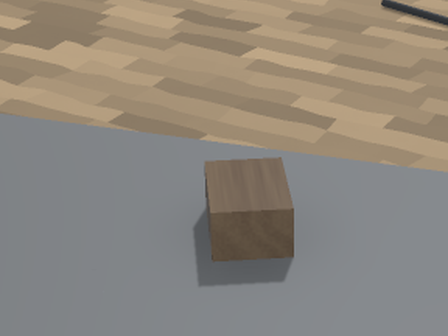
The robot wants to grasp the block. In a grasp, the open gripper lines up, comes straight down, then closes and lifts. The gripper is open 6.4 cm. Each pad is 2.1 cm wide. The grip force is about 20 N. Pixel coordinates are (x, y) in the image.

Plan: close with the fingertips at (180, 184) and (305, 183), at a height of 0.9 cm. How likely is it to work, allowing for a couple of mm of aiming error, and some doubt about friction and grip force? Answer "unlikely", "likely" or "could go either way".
could go either way
